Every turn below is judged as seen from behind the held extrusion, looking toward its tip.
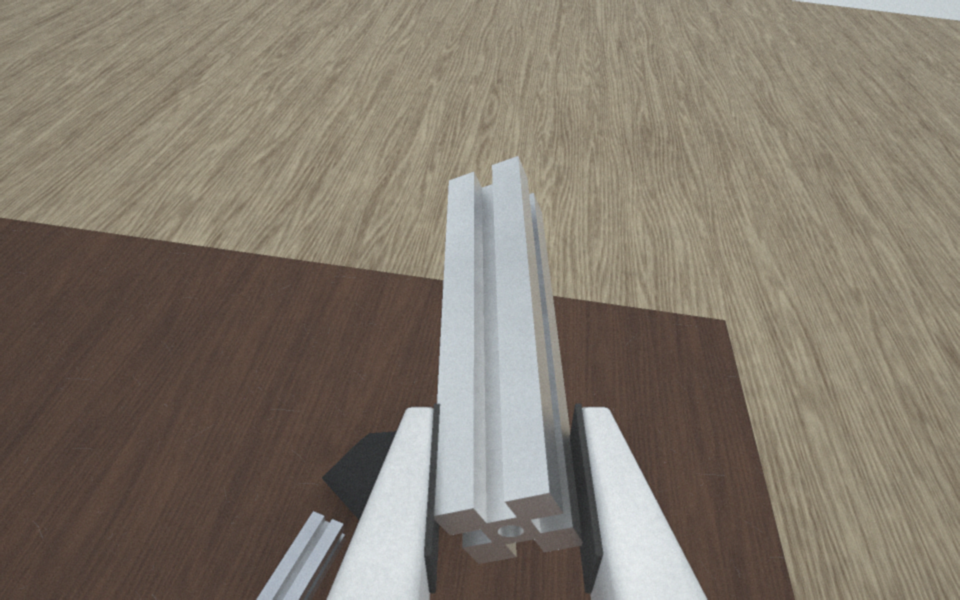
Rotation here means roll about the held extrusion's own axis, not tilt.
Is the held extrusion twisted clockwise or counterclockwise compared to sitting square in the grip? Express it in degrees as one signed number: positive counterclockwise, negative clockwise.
22
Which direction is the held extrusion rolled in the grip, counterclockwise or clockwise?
Counterclockwise
